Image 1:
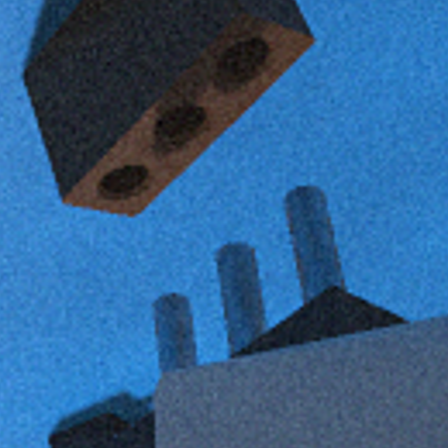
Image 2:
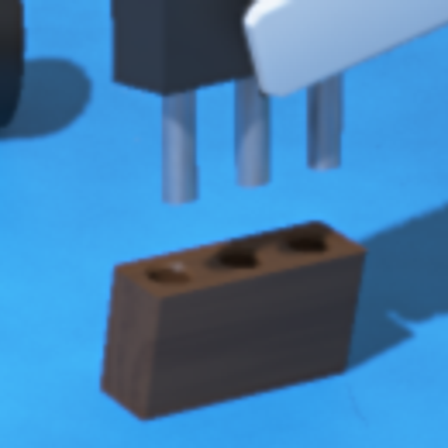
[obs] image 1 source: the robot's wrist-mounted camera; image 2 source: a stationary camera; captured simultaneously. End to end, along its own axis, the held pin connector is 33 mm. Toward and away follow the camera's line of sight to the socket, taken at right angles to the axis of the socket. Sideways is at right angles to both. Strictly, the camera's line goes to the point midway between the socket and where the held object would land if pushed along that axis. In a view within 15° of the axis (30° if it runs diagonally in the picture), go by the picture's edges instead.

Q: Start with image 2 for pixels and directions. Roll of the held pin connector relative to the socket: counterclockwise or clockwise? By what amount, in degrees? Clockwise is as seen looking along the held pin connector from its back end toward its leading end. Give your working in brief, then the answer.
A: Across its leading end, its midline runs from (167,203) to (337,163)
Matched to the socket, that would run from (167,203) to (336,162)
So it's rolled about 1° clockwise
=> 1 degree clockwise

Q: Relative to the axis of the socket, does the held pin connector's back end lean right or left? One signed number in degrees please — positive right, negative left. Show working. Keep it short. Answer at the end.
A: Leading end at (252,182)
10 mm back along its center line: (252,113)
If it were straight, that would be at (262,116)
The difference has a component of 10.1 px left
At about 7.32 px/mm, that's 10.1 / 7.32 = 1.4 mm
Its back end leans asin(1.4 / 10) = 8° that way, so its leading end points right
=> -8

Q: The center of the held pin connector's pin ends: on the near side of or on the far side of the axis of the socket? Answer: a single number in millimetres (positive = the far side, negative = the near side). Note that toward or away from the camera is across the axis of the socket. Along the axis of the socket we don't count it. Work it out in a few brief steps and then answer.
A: Image 2: leading end at (252,182), socket at (240,257)
Image 1: leading end at (234,254), socket at (183,124)
Let g be the gap along the axis, d the offset away from image 2's camera, and s the offset to the right in image 2
s ≈ 0.2 mm
In image 2 it looks 10.7 mm out along the axis: 0.91 g + 0.42 d = 10.7
In image 1 it looks 15.7 mm out along the axis: 0.84 g - 0.55 d - 0.01 s = 15.7
Solving: g = 14.6 mm, d = -6.2 mm
=> -6.2

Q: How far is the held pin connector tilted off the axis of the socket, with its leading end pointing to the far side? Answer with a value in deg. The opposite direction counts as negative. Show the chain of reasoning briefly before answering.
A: If it were straight, the held pin connector would be seen about 67° from end-on
It's seen about 75° from end-on
Its back end leans 75 - 67 = 8° to the far side, so its leading end points to the near side
=> -8

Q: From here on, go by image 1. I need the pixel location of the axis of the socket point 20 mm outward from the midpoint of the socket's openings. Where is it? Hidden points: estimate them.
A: (237,272)

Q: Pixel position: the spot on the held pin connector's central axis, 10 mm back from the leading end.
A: (246,329)

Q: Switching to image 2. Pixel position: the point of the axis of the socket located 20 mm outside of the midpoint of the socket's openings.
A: (258,130)

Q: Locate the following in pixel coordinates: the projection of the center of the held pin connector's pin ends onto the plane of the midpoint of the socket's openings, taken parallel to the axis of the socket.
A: (239,276)

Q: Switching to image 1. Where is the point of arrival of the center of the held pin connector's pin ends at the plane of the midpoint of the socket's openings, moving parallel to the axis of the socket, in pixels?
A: (197,150)
